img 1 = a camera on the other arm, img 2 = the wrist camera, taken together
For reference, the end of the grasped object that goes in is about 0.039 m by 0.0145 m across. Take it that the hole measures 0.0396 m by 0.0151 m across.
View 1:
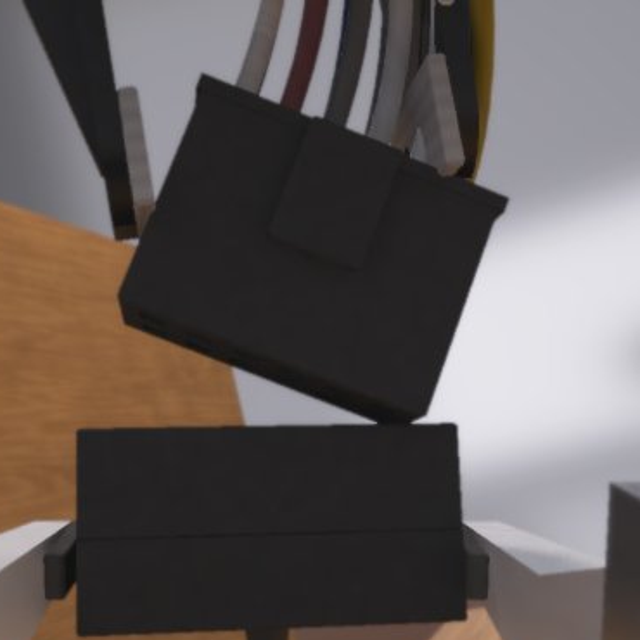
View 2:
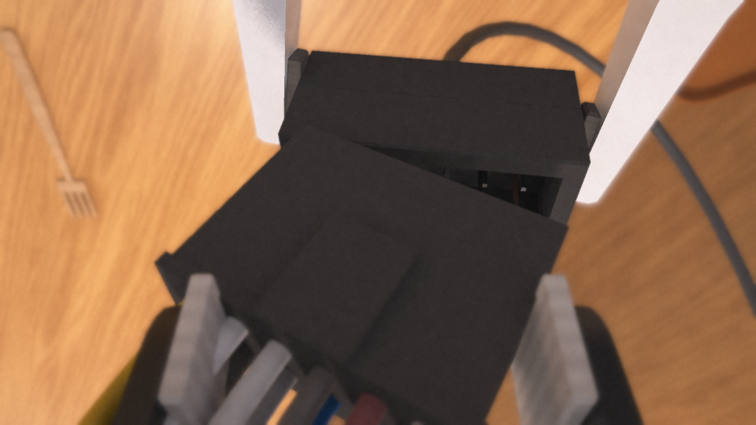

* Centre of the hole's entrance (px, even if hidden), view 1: (262, 432)
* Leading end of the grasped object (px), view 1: (266, 369)
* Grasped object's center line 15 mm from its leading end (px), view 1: (307, 261)
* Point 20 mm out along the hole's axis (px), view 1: (258, 284)
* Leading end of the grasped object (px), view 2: (423, 205)
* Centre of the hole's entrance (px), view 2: (425, 199)
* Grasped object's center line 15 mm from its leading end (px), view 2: (370, 281)
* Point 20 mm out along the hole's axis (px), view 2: (413, 305)
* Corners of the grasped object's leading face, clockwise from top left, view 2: (306, 122), (570, 224), (544, 291), (315, 191)
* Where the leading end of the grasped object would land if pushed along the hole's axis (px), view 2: (428, 170)
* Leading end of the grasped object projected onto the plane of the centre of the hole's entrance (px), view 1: (267, 428)
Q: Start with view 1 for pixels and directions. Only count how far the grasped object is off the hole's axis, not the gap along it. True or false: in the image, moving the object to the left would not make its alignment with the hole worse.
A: True
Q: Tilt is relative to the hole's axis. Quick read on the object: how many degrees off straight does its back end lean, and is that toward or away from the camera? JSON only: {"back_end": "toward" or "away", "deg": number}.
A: {"back_end": "away", "deg": 3}
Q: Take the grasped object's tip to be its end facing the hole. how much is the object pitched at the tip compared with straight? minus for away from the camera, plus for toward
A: +3°
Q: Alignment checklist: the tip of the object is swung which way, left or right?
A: left
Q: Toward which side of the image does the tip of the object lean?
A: Left
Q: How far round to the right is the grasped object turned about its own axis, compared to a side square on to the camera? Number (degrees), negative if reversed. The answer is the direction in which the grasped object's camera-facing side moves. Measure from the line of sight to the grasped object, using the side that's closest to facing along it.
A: 2
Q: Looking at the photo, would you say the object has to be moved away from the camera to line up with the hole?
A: Yes
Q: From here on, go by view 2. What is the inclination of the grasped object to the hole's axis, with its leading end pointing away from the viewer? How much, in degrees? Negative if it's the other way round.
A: -1
